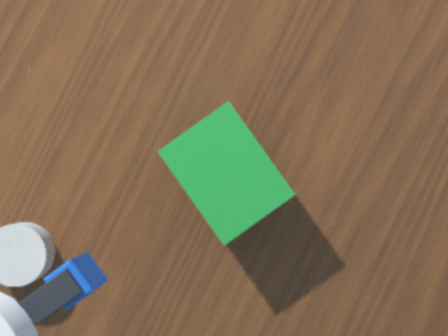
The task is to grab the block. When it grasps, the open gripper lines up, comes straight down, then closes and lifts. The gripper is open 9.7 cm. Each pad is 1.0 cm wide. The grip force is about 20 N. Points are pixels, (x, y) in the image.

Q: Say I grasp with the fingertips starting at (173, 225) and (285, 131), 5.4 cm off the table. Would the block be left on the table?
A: Yes.
